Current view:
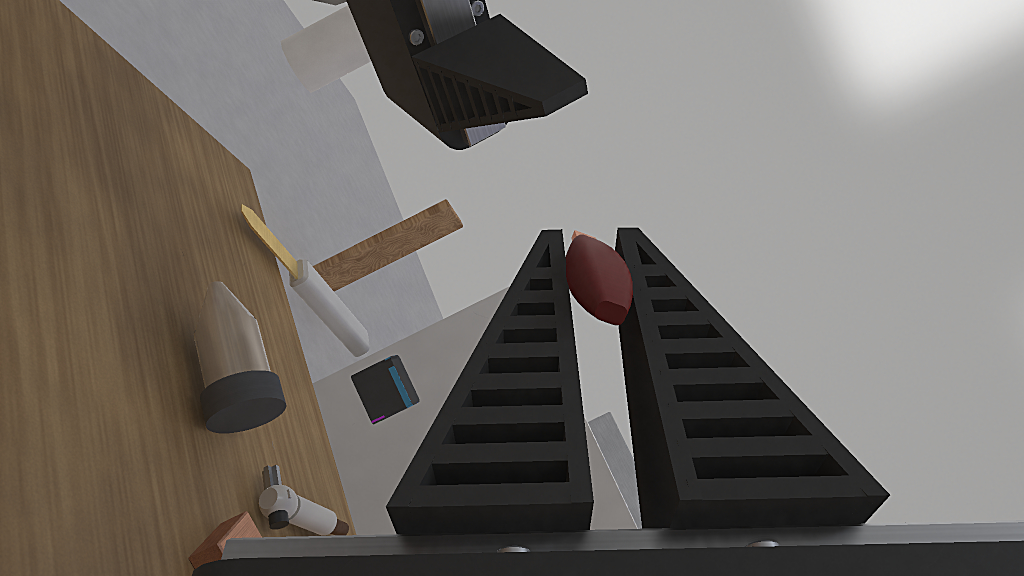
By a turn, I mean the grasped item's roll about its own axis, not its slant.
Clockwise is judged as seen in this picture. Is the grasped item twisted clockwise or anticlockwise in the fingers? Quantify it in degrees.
22° clockwise

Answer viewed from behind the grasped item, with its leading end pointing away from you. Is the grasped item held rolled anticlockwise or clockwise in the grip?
Clockwise

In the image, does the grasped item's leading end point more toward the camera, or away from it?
Away
